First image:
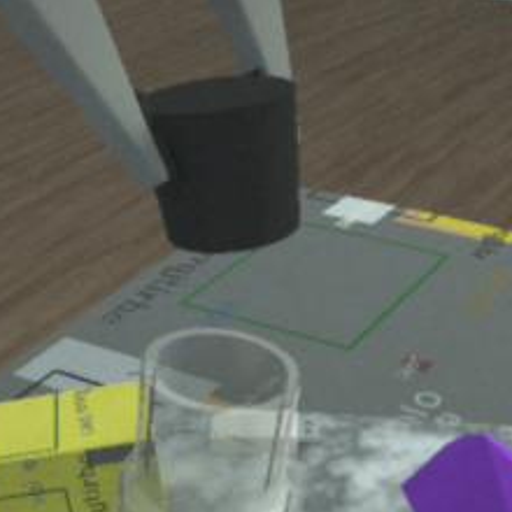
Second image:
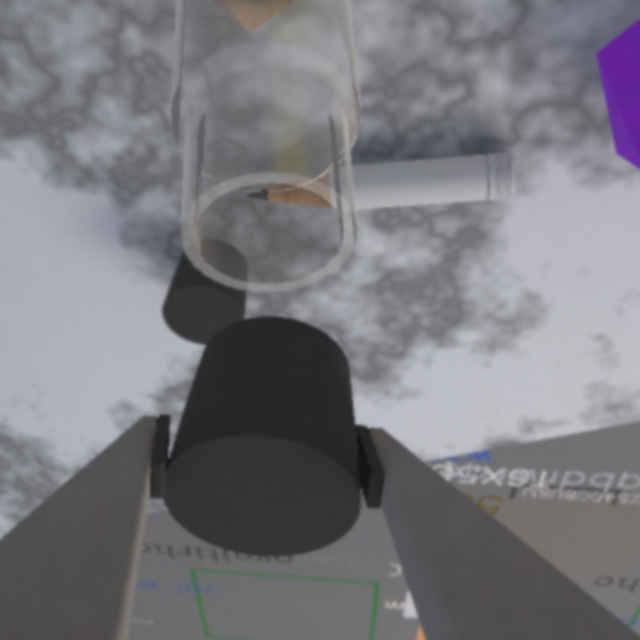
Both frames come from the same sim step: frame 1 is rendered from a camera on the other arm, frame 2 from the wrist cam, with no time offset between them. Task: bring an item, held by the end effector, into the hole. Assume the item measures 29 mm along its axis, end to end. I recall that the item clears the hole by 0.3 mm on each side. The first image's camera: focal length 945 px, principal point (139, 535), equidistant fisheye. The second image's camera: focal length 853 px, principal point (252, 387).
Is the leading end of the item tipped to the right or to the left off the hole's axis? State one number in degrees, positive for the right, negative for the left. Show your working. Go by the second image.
Leading end at (274, 372)
20 mm back along its center line: (265, 456)
If it were straight, that would be at (277, 470)
The difference has a component of 11.7 px to the left
At about 5.89 px/mm, that's 11.7 / 5.89 = 2.0 mm
Its tail end leans asin(2.0 / 20) = 6° that way, so its leading end points to the right
Answer: 6
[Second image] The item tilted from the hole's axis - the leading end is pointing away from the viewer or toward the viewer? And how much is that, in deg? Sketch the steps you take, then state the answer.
If it were straight, the item would be seen about 58° from end-on
It's seen about 45° from end-on
Its tail end leans 58 - 45 = 13° toward the viewer, so its leading end points away from the viewer
Answer: 13° away
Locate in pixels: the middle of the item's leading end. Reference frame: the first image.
(233, 227)
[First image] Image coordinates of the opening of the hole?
(221, 368)
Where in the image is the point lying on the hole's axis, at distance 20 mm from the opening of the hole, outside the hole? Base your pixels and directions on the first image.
(231, 290)
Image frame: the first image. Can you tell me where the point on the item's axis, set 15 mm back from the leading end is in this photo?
(223, 160)
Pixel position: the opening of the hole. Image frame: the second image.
(269, 237)
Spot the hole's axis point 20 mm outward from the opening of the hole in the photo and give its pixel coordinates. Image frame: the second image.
(271, 315)
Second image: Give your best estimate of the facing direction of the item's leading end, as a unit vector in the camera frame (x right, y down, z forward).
[0.10, -0.72, 0.69]
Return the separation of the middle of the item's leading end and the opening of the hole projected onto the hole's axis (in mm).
34.1
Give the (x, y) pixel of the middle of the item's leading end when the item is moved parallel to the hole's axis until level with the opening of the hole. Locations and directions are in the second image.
(270, 232)
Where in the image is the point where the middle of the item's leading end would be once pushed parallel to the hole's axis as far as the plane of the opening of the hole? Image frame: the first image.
(216, 365)
